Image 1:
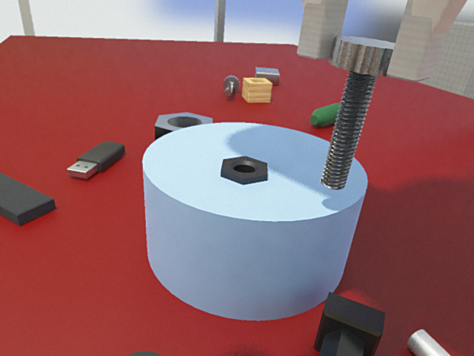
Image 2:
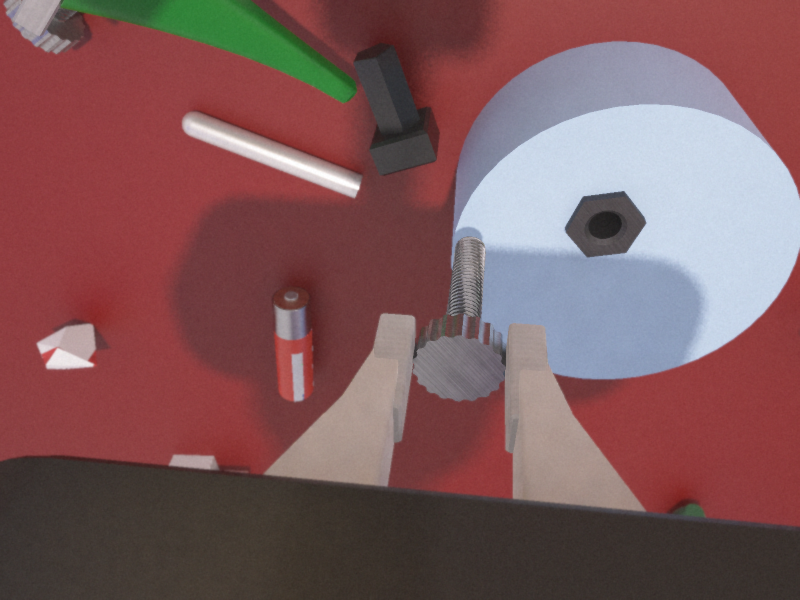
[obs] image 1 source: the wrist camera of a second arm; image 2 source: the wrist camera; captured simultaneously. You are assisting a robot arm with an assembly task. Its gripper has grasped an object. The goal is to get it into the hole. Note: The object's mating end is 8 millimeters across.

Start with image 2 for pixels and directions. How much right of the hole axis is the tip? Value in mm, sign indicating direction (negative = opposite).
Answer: -34.0
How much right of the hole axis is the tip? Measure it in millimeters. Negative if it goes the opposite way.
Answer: -34.0
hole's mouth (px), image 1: (244, 166)
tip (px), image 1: (332, 184)
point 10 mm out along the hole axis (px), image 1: (246, 141)
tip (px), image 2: (470, 248)
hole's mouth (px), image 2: (605, 228)
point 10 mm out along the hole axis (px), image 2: (611, 251)
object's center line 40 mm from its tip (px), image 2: (459, 360)
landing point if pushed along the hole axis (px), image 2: (470, 235)
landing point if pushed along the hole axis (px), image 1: (328, 200)
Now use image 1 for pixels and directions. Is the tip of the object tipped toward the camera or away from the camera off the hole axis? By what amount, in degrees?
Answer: away, 1°
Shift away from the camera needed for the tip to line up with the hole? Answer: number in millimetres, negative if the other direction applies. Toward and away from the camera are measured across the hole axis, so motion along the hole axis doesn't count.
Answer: +15.5
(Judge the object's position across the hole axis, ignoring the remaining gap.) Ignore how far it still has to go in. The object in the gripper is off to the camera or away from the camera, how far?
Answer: To the camera, 15.5 mm.
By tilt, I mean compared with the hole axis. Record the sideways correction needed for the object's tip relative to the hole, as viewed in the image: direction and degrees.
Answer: Right, 2°
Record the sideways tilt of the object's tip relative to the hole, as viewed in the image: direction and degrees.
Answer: Left, 2°
